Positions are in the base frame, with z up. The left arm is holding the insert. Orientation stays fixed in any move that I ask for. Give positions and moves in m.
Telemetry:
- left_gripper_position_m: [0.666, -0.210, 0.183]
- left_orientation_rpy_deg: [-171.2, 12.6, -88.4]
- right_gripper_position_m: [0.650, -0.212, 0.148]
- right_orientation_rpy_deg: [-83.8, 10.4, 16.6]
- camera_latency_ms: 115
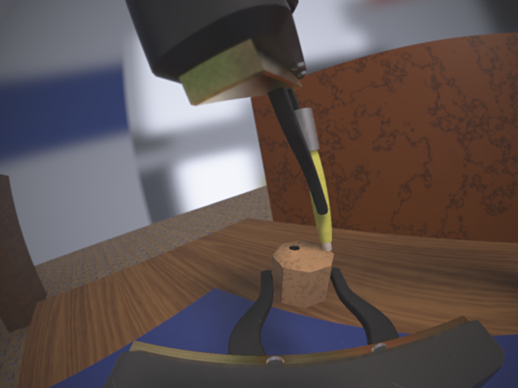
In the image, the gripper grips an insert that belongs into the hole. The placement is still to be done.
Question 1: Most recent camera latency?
115 ms
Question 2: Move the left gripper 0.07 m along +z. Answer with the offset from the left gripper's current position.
[0.000, 0.000, 0.070]
